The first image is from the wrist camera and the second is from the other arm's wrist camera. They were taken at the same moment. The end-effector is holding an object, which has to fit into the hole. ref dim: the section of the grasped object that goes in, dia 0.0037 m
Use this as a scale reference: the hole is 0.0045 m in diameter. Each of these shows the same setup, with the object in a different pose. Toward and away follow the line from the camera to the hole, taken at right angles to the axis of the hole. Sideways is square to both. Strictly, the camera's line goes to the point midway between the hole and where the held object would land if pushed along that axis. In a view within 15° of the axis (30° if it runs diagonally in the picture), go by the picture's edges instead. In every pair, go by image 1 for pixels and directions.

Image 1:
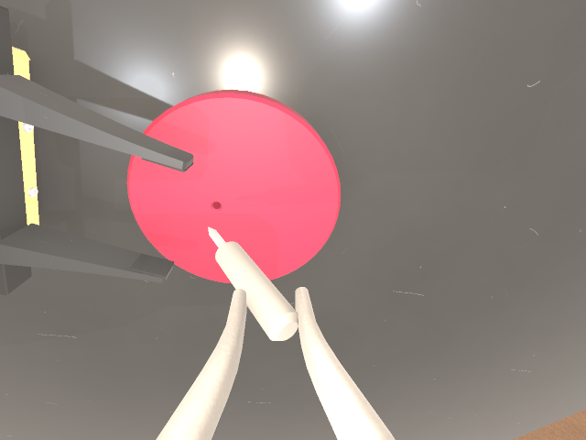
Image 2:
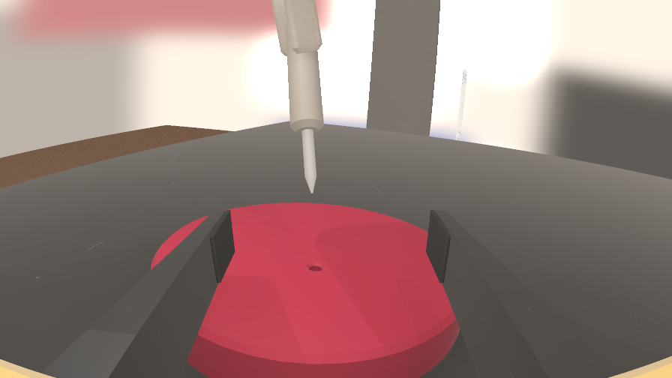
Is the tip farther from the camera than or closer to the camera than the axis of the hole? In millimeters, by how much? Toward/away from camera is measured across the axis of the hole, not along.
Closer, 2 mm
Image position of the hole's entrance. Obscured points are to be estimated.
[216, 206]
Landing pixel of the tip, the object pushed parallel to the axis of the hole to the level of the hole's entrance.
[217, 202]

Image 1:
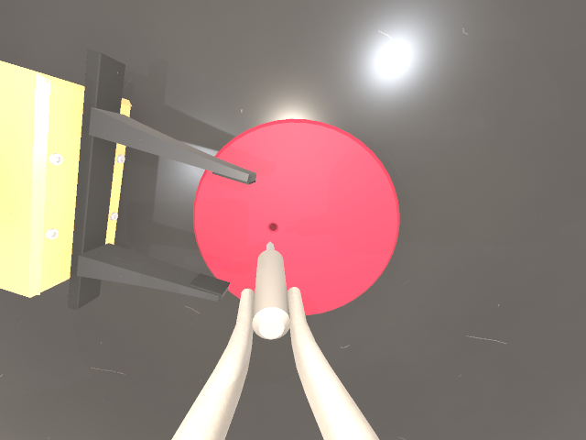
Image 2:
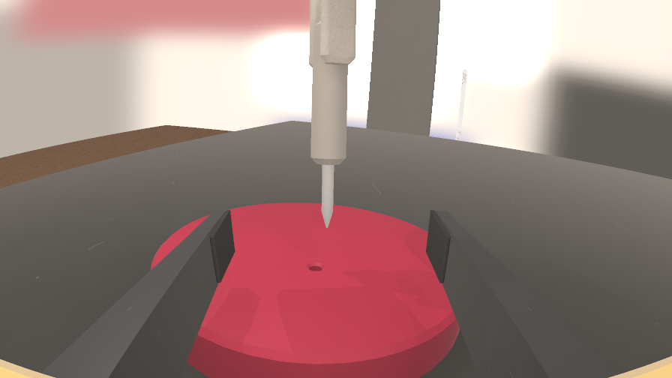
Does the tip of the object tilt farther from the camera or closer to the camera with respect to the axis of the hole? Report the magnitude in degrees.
Farther, 3°
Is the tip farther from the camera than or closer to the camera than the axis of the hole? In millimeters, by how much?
Farther, 3 mm
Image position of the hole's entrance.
[273, 227]
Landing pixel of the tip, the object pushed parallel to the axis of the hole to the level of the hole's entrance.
[273, 232]

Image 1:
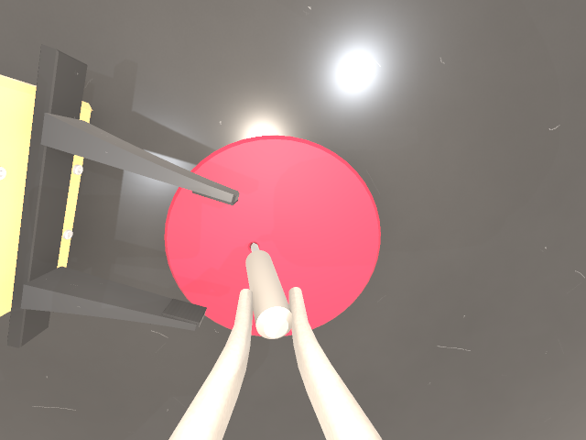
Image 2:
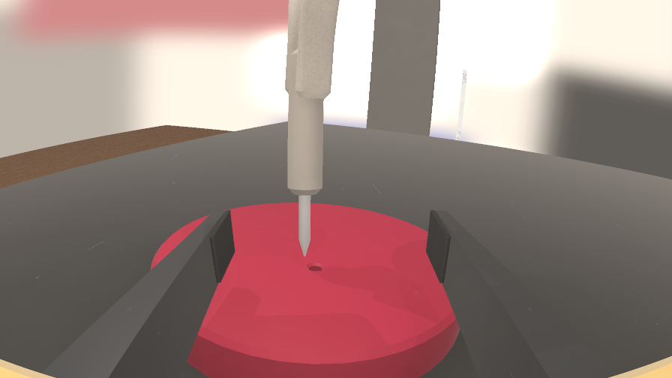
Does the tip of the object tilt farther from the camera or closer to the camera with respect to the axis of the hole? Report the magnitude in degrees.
Farther, 1°
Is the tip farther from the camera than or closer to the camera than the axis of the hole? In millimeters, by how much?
Closer, 4 mm
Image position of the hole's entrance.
[253, 247]
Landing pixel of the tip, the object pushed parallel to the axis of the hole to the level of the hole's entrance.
[253, 240]
